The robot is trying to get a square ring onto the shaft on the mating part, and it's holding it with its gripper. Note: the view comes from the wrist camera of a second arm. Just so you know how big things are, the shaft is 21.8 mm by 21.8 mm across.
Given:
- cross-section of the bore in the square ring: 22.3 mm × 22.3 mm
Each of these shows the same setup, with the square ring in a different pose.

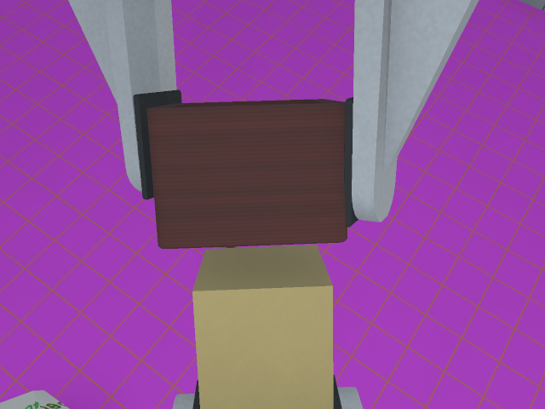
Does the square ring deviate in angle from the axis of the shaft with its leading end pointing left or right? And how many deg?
0°
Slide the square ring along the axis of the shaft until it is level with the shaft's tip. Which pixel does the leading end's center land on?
(254, 261)
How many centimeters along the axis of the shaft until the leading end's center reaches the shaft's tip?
0.73 cm

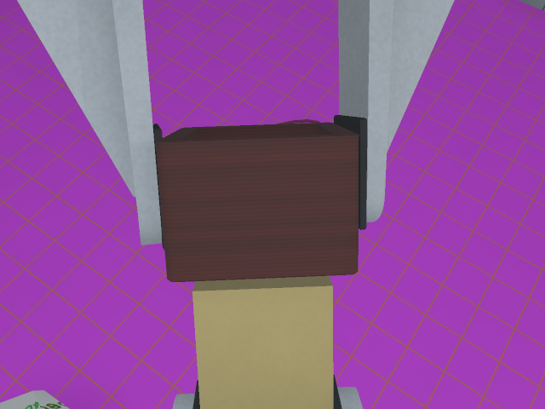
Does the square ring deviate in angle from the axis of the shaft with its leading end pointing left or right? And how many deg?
0°
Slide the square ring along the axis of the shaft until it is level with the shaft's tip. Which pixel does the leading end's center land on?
(262, 265)
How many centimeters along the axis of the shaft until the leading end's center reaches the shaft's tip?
0.28 cm

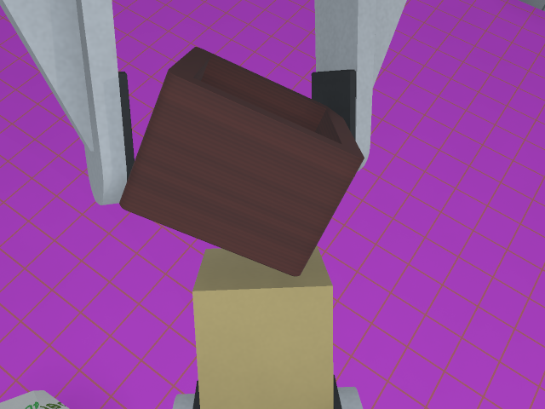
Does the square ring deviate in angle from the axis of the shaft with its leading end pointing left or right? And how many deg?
25° left
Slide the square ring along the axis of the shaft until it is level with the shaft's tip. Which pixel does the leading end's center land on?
(223, 266)
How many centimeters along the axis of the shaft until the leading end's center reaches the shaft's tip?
1.09 cm

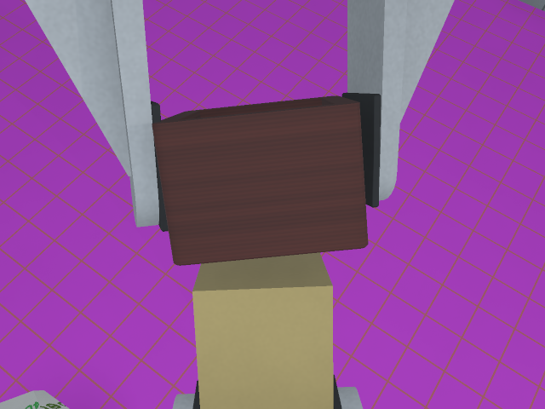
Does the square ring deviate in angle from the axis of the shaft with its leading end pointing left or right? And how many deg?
4° right
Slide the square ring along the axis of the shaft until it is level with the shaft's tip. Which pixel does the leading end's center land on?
(272, 266)
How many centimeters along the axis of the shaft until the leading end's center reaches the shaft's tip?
0.67 cm

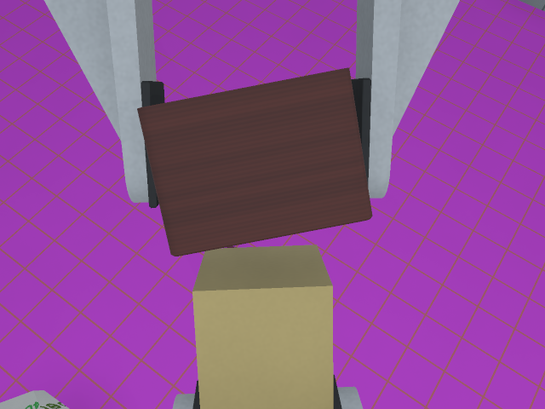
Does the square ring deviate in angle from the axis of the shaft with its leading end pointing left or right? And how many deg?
9° right
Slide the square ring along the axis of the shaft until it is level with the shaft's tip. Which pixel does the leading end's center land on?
(271, 272)
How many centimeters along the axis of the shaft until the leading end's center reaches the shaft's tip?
0.95 cm

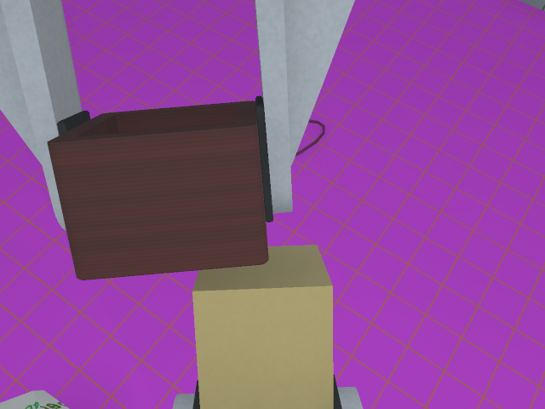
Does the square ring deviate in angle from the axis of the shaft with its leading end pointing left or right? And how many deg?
3° right
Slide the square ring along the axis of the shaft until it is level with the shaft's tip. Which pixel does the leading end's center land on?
(186, 267)
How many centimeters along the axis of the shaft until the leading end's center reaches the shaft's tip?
0.55 cm

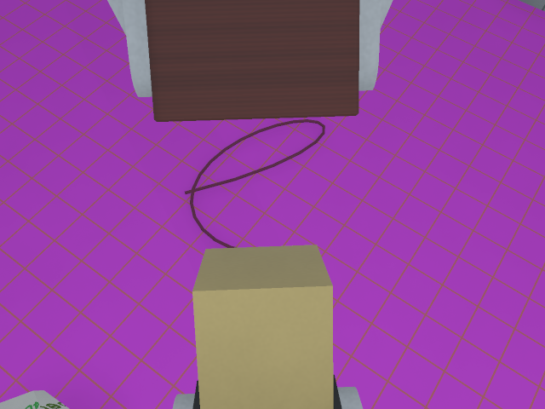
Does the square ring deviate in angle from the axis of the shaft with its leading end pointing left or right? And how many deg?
0°
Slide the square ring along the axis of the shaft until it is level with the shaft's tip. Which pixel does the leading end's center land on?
(262, 265)
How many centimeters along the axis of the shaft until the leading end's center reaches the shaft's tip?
2.62 cm

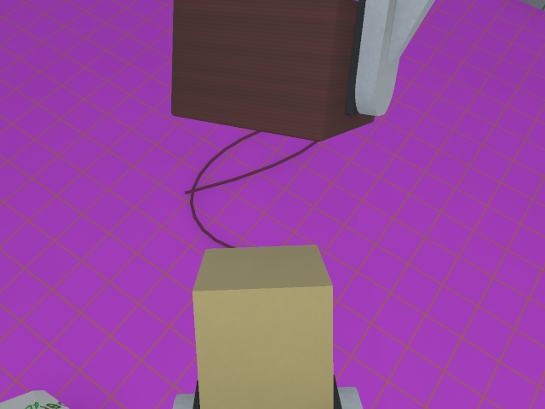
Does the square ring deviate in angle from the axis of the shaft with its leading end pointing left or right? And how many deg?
6° left
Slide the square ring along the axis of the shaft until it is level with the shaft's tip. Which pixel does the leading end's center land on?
(281, 246)
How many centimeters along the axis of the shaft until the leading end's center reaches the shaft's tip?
2.47 cm
